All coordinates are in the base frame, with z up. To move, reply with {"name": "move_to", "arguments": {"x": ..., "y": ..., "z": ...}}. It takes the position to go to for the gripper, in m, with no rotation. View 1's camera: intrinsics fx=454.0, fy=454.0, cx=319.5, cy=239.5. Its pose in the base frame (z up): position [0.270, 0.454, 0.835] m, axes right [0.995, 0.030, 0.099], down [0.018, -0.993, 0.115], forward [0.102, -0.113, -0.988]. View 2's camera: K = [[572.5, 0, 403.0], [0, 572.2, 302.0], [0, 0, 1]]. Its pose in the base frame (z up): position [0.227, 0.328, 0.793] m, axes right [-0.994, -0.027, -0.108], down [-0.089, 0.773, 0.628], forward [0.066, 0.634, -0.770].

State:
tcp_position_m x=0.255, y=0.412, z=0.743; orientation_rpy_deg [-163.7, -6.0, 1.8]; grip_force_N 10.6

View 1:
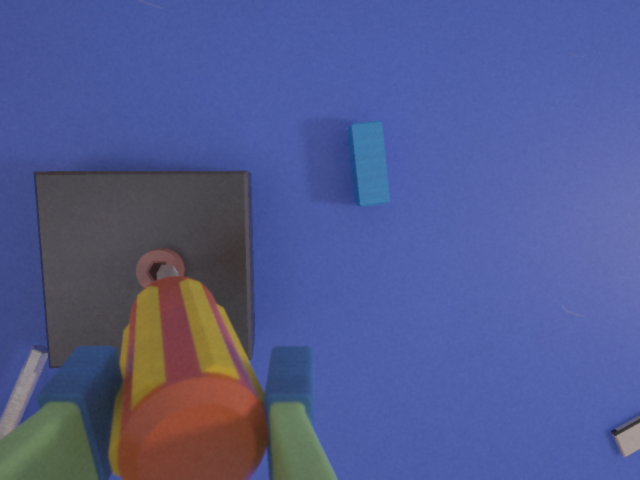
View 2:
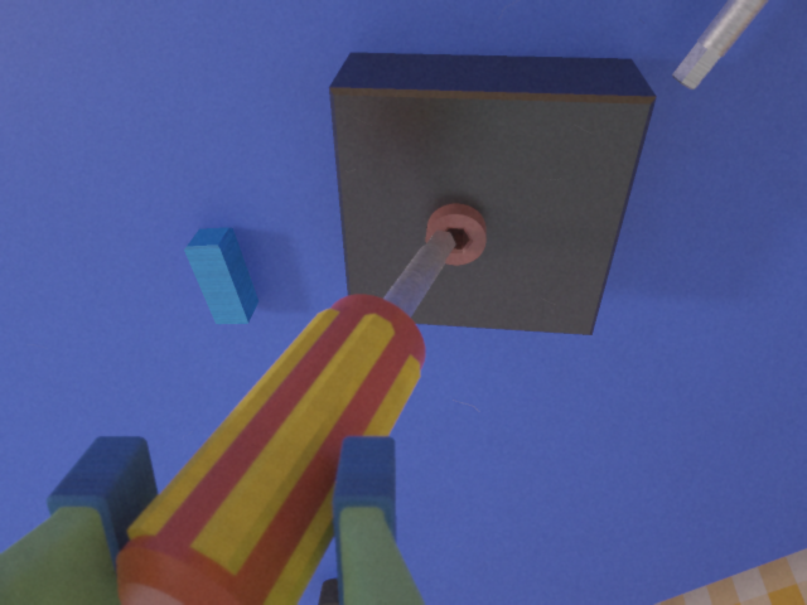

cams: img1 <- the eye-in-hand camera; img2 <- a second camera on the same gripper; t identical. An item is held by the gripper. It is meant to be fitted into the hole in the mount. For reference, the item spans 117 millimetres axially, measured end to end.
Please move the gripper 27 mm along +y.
{"name": "move_to", "arguments": {"x": 0.255, "y": 0.439, "z": 0.743}}

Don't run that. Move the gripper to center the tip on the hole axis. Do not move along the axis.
{"name": "move_to", "arguments": {"x": 0.251, "y": 0.412, "z": 0.743}}
